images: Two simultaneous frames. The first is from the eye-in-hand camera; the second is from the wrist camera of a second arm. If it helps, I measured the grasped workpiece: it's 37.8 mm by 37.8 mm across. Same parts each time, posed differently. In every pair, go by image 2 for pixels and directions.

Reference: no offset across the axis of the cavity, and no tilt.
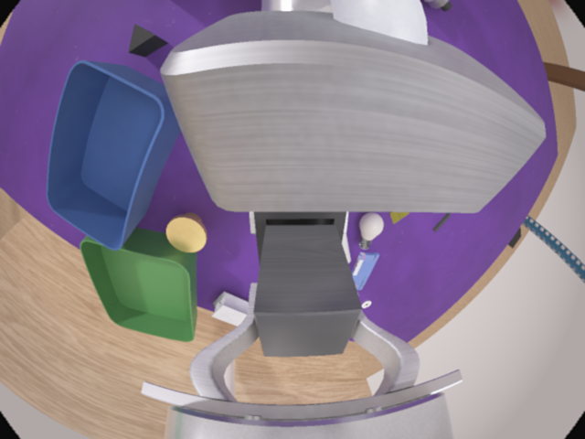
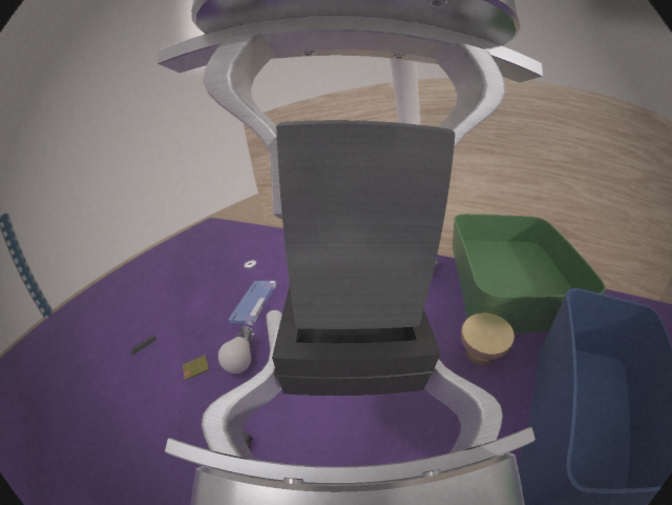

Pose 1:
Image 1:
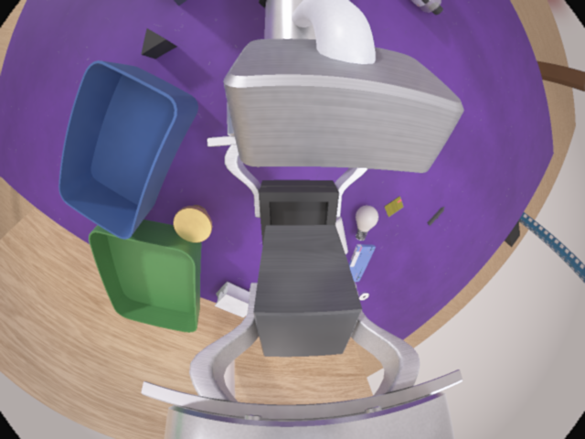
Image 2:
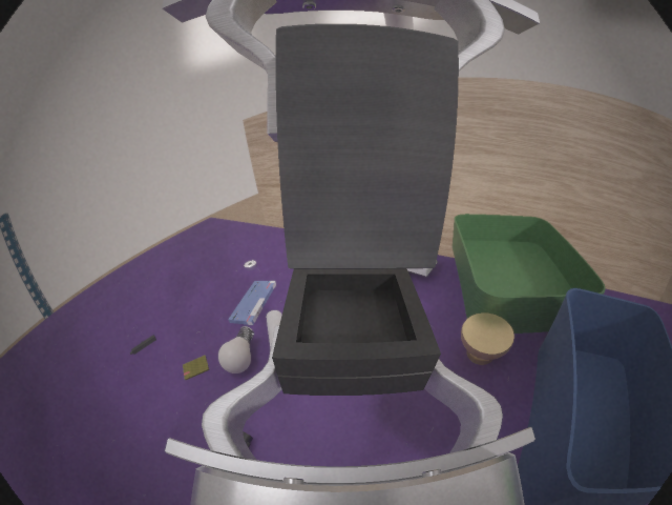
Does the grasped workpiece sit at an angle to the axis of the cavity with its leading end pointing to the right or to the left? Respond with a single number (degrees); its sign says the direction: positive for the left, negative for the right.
0
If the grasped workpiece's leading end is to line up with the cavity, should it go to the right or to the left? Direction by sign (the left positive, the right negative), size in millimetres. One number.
+0.1
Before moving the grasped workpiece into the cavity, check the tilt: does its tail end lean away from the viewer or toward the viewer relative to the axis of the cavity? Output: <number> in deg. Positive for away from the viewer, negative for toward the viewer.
0
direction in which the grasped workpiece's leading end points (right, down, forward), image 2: [0.00, 0.87, 0.48]
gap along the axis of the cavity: 26.9 mm

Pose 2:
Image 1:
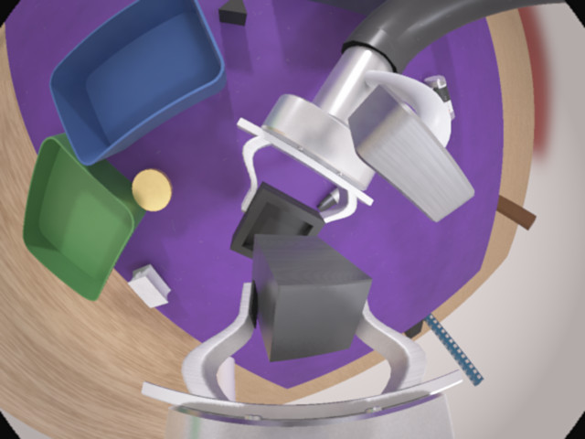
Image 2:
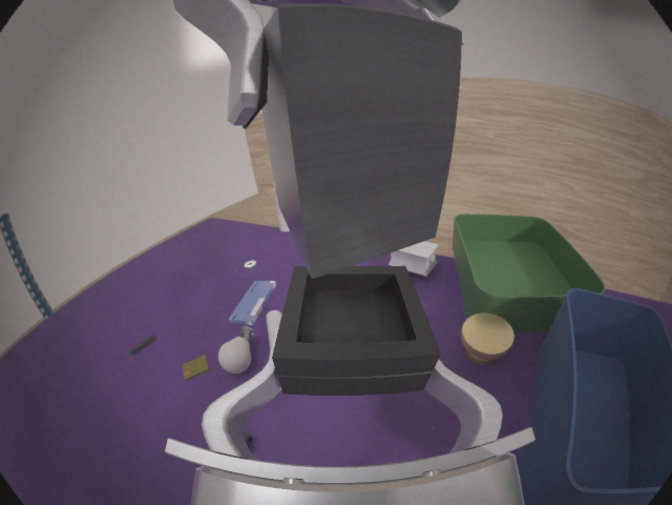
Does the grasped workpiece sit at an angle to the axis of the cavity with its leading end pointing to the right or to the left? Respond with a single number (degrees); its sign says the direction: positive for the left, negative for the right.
-2
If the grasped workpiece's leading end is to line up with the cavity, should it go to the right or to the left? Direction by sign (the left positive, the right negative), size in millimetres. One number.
-2.4
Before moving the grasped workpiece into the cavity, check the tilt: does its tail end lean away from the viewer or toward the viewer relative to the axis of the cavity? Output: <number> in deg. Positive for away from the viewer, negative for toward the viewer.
-12
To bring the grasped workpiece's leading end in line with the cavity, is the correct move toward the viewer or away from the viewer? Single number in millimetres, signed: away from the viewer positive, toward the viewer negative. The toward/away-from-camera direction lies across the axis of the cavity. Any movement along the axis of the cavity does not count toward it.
-2.0
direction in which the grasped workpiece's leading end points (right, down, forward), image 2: [0.05, 0.75, 0.65]
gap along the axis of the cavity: 31.5 mm

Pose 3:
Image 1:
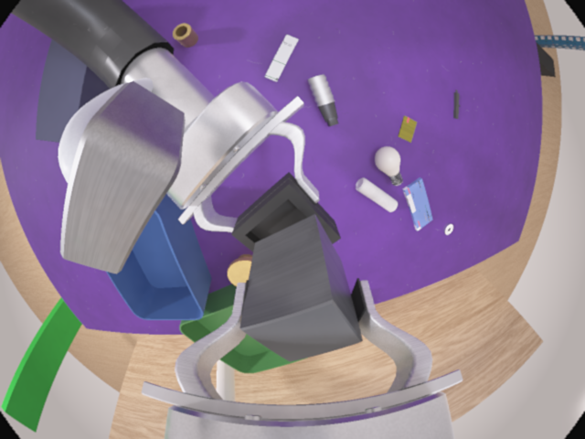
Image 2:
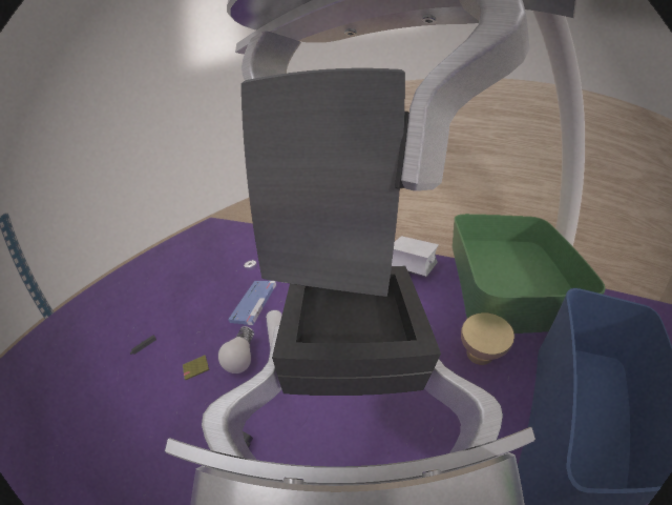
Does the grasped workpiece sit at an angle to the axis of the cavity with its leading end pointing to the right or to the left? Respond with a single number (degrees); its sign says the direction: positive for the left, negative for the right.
0
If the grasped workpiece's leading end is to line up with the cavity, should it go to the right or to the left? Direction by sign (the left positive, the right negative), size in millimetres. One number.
-7.2
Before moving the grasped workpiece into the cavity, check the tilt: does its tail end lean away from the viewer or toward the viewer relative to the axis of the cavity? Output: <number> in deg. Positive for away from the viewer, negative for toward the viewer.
0
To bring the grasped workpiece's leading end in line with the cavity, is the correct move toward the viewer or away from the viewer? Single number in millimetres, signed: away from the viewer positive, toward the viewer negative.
-4.1
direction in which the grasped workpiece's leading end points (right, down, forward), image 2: [0.00, 0.87, 0.48]
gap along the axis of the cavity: 17.2 mm
